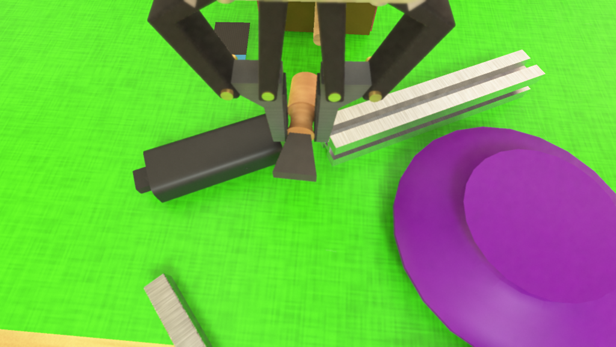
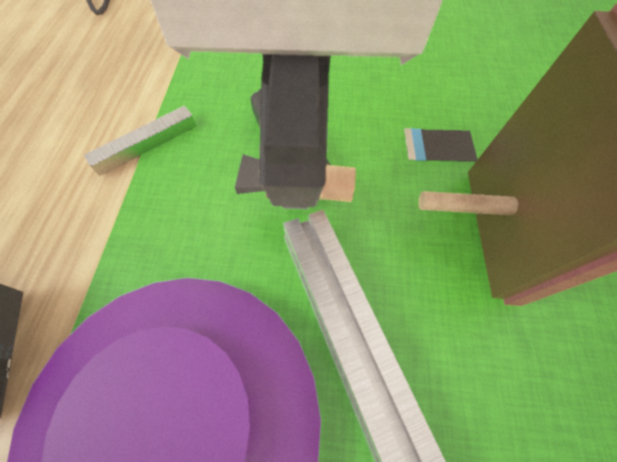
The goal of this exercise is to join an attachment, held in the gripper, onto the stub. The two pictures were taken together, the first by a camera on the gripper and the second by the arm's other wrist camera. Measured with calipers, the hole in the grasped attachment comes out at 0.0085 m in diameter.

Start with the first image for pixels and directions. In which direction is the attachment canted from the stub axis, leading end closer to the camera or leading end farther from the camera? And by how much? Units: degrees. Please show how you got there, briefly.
Leading end at (306, 82)
50 mm back along its center line: (295, 172)
If it were straight, that would be at (301, 171)
The difference has a component of 0.6 px farther from the camera
At about 1.01 px/mm, that's 0.6 / 1.01 = 0.6 mm
Its tail end leans asin(0.6 / 50) = 1° that way, so its leading end points closer to the camera
Final answer: 1° closer
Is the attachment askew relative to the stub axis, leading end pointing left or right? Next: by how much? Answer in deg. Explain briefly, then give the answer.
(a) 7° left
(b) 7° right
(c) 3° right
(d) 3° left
Leading end at (306, 82)
50 mm back along its center line: (295, 172)
If it were straight, that would be at (301, 171)
The difference has a component of 6.0 px left
At about 2.3 px/mm, that's 6.0 / 2.3 = 2.6 mm
Its tail end leans asin(2.6 / 50) = 3° that way, so its leading end points right
Final answer: c
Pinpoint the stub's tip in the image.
(320, 40)
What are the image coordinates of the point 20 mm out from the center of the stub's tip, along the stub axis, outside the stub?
(319, 67)
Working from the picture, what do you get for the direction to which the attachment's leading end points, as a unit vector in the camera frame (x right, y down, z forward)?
[0.11, -0.90, 0.42]
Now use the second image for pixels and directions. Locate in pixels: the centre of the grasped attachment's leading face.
(353, 185)
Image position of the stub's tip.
(421, 200)
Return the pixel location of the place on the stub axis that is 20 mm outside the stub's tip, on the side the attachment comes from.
(376, 197)
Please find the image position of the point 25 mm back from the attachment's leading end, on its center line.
(298, 179)
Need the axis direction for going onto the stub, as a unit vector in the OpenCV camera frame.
[1.00, 0.07, -0.03]
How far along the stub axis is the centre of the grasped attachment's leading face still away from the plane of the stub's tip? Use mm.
30.2 mm
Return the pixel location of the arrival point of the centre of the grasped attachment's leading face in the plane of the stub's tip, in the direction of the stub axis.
(420, 189)
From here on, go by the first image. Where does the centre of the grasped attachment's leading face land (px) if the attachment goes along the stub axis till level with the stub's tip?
(309, 39)
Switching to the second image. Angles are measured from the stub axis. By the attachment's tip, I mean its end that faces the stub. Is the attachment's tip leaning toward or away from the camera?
It's leaning toward the camera.
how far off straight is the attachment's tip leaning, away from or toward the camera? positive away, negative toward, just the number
-2°
